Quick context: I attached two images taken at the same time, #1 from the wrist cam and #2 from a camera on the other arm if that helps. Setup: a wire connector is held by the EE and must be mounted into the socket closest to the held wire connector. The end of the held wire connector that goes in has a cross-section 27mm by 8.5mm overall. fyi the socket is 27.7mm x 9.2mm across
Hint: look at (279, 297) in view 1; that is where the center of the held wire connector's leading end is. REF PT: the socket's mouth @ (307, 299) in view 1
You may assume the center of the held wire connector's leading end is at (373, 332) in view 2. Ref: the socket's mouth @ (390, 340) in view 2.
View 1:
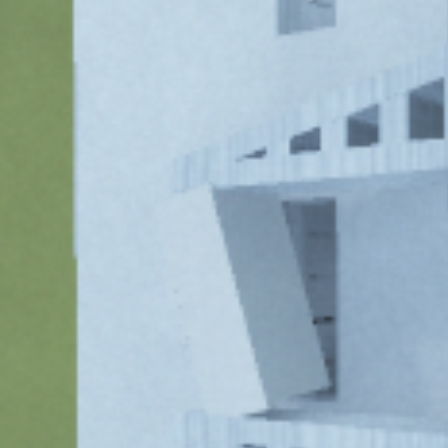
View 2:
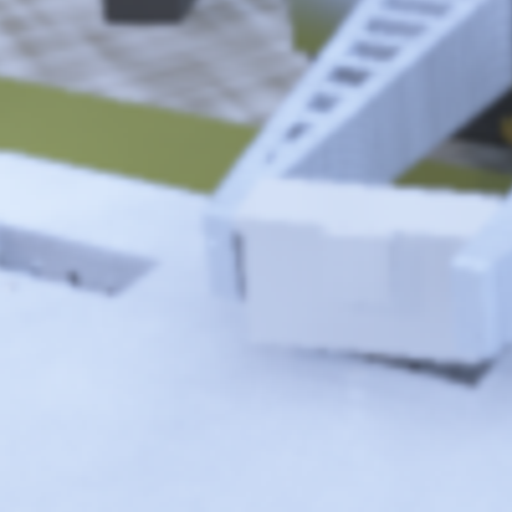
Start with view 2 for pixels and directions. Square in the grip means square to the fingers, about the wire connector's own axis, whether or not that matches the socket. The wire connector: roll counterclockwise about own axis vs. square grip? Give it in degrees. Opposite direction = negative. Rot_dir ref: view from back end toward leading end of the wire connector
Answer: 15
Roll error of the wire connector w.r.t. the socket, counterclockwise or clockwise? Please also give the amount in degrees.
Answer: 15 deg counterclockwise
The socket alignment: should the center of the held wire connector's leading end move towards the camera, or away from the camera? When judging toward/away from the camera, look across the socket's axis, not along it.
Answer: away
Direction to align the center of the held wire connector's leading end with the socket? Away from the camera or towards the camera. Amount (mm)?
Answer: 2.1 mm away
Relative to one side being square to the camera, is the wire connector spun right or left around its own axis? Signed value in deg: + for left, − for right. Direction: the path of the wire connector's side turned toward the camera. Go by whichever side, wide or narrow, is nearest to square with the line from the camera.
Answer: 17
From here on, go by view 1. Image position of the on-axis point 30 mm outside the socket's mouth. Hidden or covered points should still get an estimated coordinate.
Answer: (176, 302)
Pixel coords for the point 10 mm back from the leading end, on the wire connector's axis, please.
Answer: (239, 301)
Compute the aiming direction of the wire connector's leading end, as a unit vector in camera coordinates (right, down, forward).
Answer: [0.58, -0.06, 0.81]
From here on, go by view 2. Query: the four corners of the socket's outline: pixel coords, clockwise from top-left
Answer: (269, 337), (312, 296), (511, 343), (475, 388)
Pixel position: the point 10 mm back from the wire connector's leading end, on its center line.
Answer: (371, 259)
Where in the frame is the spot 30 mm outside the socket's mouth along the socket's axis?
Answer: (373, 114)
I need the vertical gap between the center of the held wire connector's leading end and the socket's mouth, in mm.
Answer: 2.8
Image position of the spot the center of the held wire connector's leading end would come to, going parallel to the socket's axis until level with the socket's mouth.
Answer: (375, 352)
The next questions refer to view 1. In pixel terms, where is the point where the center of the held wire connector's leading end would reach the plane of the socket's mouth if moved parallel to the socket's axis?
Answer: (289, 296)
